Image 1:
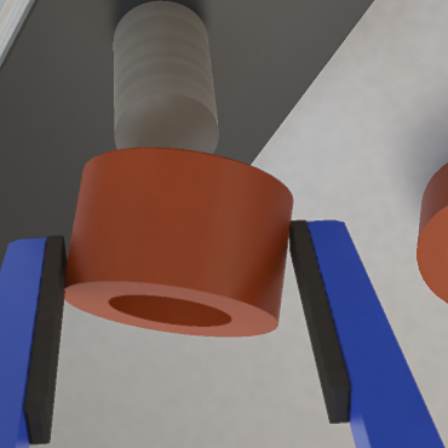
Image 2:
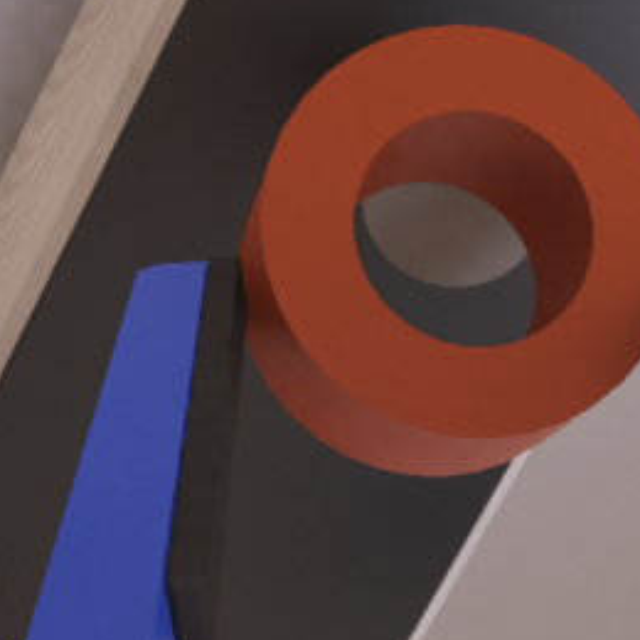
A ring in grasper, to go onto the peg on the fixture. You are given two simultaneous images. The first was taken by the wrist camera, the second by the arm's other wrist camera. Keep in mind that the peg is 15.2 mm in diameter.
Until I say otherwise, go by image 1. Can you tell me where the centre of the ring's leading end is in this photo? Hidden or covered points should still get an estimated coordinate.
(188, 186)

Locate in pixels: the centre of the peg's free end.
(166, 136)

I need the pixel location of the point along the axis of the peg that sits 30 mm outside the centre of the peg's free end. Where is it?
(176, 284)

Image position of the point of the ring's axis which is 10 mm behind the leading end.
(178, 258)

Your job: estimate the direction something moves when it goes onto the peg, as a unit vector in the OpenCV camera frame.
[-0.07, -0.71, 0.70]

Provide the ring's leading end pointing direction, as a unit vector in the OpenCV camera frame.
[0.13, -0.96, 0.25]

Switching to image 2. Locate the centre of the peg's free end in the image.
(455, 197)

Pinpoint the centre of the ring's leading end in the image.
(428, 287)

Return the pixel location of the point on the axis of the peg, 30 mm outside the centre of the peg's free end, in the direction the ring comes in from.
(464, 312)

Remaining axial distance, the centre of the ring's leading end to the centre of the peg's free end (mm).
14.8 mm

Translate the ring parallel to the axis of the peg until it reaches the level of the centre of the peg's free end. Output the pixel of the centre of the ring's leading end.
(427, 233)

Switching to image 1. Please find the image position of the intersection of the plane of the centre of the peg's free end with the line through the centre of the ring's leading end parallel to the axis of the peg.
(183, 119)

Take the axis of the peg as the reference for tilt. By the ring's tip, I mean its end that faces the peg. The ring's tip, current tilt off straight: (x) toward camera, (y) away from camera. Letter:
x

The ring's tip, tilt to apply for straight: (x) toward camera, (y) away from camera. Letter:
y

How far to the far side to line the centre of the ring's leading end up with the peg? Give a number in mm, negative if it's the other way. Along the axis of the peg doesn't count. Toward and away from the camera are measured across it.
+2.9

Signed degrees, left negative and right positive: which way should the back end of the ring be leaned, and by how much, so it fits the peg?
+12°

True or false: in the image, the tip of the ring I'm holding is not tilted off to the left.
True

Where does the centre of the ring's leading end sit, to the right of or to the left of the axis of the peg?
right

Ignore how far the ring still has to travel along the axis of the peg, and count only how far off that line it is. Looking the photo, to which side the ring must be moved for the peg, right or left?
Left
